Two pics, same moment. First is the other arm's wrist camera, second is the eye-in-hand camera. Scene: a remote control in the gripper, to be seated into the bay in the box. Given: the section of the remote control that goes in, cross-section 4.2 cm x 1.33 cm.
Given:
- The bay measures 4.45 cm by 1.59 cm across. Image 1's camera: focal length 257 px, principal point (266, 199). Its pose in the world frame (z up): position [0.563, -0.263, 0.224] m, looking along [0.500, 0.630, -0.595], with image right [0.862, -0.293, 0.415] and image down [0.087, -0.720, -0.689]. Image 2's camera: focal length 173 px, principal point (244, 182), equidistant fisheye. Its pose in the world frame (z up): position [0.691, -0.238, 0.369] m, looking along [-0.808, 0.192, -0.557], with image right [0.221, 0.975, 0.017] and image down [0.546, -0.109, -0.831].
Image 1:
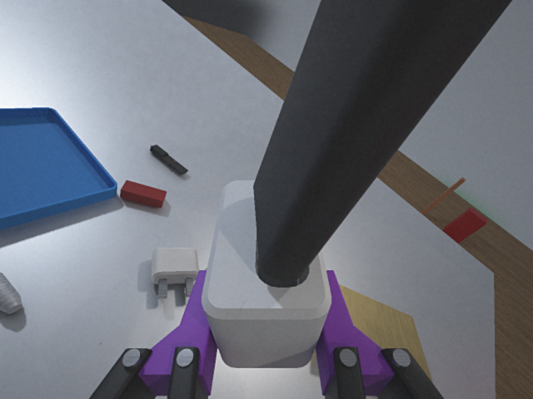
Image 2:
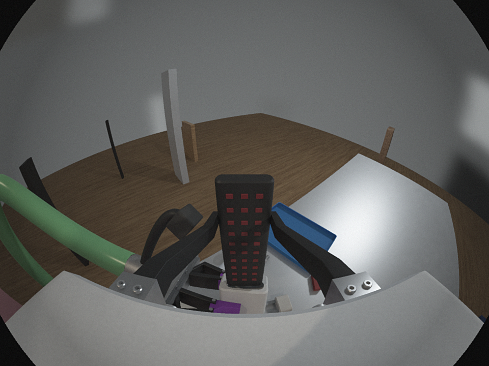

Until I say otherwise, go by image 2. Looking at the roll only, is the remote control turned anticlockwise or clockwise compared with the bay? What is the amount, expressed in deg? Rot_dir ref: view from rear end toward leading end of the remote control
5° anticlockwise
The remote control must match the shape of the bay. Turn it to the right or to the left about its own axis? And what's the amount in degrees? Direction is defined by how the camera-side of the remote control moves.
5° left
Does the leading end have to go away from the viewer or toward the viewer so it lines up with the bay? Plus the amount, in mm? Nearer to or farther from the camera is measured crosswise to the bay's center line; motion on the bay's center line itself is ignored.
2.2 mm toward
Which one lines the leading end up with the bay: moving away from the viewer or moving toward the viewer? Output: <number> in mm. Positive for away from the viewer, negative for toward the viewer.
-2.2
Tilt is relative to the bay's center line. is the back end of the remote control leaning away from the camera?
no
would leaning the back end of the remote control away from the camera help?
yes
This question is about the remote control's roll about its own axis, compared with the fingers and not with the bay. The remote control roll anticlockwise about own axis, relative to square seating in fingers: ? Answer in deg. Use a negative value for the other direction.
0
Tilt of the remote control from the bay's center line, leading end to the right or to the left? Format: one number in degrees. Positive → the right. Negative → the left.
1
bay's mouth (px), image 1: (280, 226)
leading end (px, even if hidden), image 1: (274, 224)
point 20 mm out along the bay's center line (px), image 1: (282, 179)
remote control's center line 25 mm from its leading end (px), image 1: (304, 164)
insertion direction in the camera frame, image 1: [0.00, 0.74, 0.67]
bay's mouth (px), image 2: (245, 284)
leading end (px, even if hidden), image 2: (244, 281)
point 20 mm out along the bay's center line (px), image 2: (245, 271)
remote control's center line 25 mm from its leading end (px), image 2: (244, 270)
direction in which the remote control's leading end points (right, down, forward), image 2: [0.00, 0.89, 0.45]
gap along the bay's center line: 2.2 mm
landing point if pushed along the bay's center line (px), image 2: (244, 283)
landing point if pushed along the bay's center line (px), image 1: (273, 228)
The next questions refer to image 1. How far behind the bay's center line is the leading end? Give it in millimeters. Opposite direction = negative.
-1.1
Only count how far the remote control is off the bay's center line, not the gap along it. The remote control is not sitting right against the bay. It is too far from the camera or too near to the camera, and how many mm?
Too near to the camera, by 1.1 mm.
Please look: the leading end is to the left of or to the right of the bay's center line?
left
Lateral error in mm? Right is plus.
-2.1 mm
